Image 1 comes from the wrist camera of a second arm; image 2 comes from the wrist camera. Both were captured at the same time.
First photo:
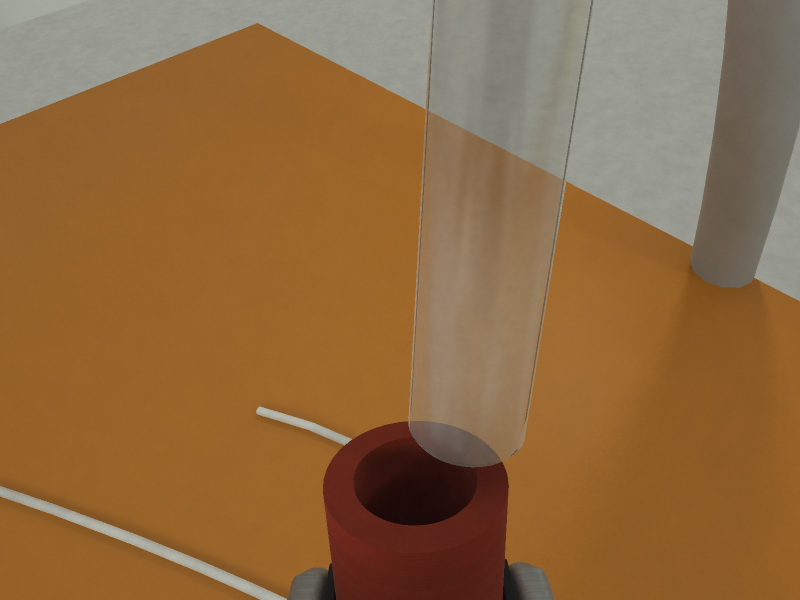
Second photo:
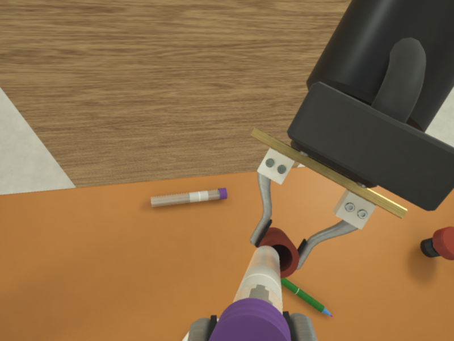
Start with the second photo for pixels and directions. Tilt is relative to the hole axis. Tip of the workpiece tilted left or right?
Right
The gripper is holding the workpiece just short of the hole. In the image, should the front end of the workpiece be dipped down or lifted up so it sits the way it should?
up
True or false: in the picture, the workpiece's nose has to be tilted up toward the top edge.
True
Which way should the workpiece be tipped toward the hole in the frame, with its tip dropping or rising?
rising
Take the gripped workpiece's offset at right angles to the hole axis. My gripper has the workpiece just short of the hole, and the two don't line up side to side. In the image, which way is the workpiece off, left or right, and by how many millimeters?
Left, 7 mm
